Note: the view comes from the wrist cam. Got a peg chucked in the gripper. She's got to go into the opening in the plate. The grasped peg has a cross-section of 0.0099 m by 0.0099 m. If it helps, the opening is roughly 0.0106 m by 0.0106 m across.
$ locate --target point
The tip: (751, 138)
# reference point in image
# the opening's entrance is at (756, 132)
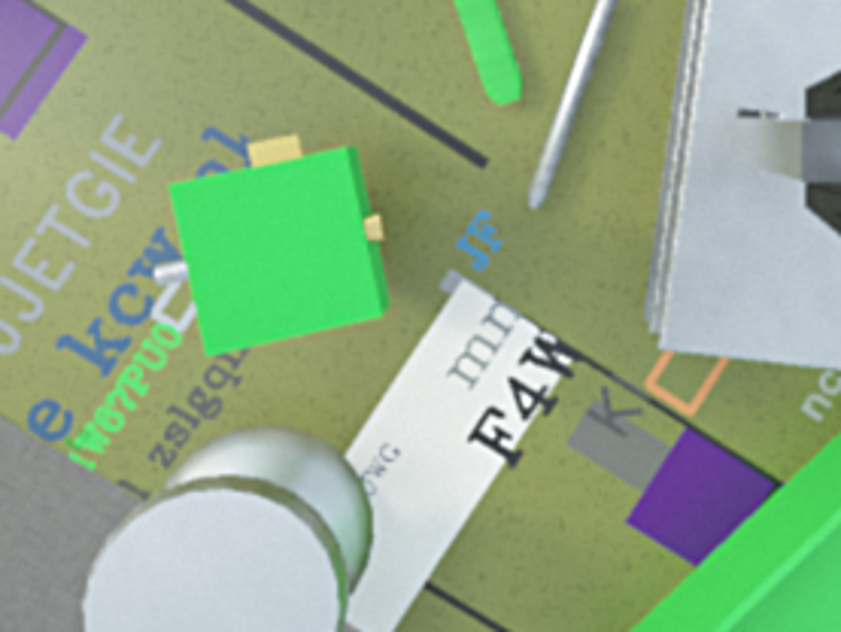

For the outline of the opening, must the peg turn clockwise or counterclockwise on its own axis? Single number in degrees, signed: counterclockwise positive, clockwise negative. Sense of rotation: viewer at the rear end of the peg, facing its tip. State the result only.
-8
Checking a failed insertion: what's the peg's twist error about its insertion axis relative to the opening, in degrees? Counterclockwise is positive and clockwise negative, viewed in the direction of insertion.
8°
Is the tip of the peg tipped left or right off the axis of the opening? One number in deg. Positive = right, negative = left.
3
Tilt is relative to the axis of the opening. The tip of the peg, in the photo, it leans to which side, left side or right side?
right
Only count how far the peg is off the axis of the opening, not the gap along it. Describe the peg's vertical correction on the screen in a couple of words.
Move it up
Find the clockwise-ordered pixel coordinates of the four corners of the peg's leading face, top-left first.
(731, 117), (771, 117), (771, 158), (731, 158)
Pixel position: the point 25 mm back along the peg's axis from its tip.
(770, 141)
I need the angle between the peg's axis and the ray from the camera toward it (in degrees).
10
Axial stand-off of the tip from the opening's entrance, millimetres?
Unclear from nearly end-on: about 0 to 19 mm. A side view would settle it.
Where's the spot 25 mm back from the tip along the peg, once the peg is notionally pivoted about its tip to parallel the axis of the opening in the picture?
(777, 141)
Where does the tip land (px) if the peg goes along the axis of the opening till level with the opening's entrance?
(751, 137)
